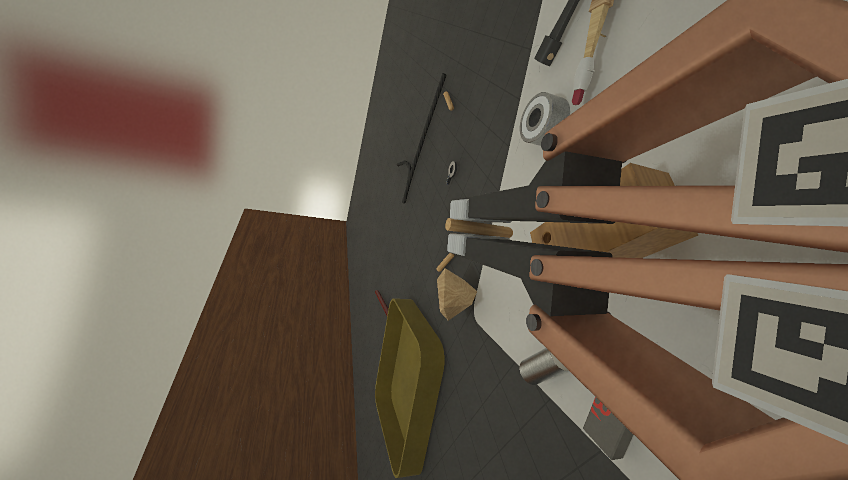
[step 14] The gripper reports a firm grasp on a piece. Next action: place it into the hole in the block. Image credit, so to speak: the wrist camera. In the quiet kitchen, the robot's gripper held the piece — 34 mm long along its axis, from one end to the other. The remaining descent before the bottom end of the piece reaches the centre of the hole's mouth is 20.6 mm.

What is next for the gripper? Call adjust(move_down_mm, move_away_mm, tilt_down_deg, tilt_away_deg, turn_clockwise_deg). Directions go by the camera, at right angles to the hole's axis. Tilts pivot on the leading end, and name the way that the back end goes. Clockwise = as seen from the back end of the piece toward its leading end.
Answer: adjust(0.0, 0.0, 0, 0, 0)
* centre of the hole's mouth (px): (546, 237)
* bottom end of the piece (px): (512, 233)
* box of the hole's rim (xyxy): [542, 232, 550, 243]
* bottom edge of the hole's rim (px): (545, 243)
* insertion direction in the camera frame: [0.93, 0.11, 0.34]
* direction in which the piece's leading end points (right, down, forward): [0.93, 0.11, 0.34]
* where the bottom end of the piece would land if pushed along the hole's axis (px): (546, 237)
